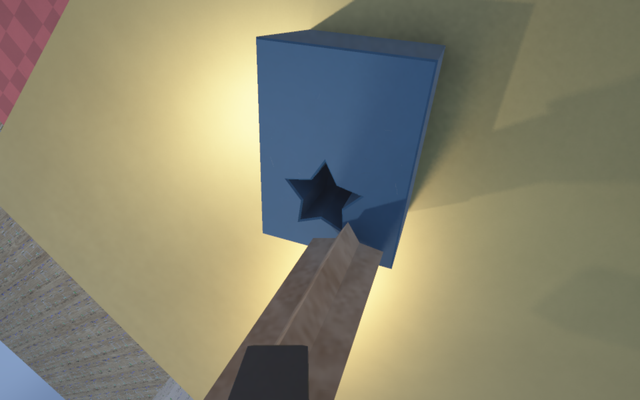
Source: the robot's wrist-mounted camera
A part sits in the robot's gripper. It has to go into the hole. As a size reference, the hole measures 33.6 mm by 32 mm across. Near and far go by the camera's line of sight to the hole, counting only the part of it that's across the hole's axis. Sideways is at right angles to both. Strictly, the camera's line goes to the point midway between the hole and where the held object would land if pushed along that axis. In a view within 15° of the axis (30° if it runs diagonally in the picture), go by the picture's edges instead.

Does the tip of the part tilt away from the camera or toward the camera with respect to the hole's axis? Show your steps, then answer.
If it were straight, the part would be seen about 41° from end-on
It's seen about 39° from end-on
Its tail end leans 41 - 39 = 2° toward the camera, so its tip points away from the camera
Answer: away
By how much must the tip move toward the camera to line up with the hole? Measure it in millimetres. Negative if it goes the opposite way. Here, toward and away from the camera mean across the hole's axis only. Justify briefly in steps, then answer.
Tip at x=346, y=254, hole at x=322, y=199
Gap along the axis ≈ 8.9 mm
Pushed straight in, it lands at x=352, y=242
Its miss has a component of 22.1 px away from the camera
Scale that way ≈ 1.78 px/mm
Offset = 22.1 / 1.78 = 12.4 mm
Answer: 12.4
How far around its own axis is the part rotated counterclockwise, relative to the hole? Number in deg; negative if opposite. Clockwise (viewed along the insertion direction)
5
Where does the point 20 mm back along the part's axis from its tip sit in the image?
x=332, y=283
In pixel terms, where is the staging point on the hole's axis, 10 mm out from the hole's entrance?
x=314, y=210
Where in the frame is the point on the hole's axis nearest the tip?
x=315, y=208
